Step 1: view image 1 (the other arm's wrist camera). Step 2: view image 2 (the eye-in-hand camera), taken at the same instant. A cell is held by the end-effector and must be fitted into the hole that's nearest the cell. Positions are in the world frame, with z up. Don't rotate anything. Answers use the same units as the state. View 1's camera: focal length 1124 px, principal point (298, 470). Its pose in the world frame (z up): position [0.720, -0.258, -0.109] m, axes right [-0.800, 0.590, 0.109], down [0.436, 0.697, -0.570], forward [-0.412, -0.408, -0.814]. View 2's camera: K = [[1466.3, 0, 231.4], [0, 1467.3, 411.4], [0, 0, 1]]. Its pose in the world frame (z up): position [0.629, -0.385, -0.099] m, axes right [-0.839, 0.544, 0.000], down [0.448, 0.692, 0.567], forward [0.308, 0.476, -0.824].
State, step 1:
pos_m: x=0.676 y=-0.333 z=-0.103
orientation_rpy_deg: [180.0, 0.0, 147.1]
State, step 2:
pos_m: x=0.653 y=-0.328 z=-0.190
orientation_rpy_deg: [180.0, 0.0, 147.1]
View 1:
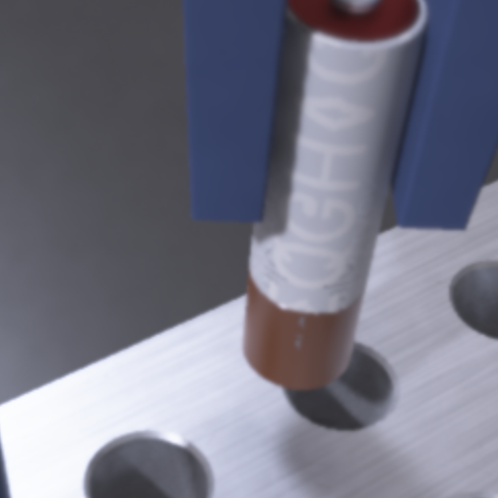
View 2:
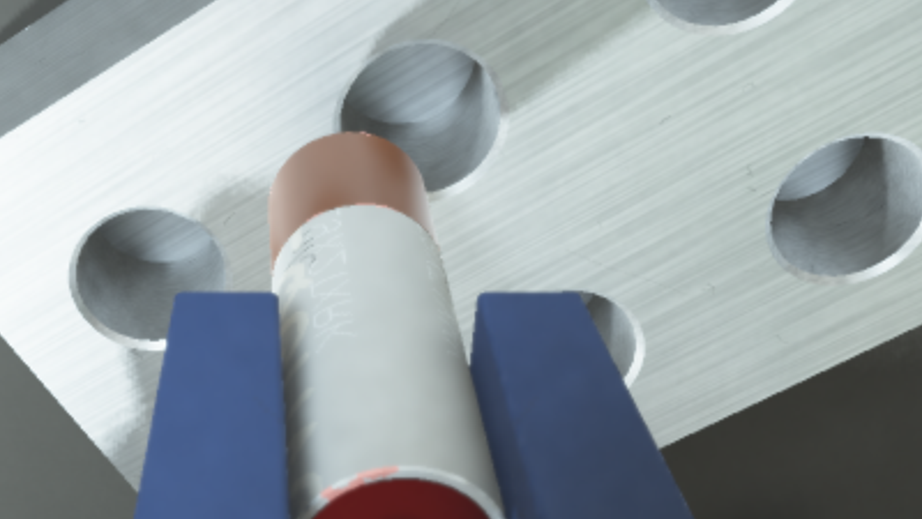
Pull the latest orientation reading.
[180.0, 0.0, 147.1]

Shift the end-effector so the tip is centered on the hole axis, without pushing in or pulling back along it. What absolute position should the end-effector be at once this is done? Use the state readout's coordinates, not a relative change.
x=0.645 y=-0.326 z=-0.190
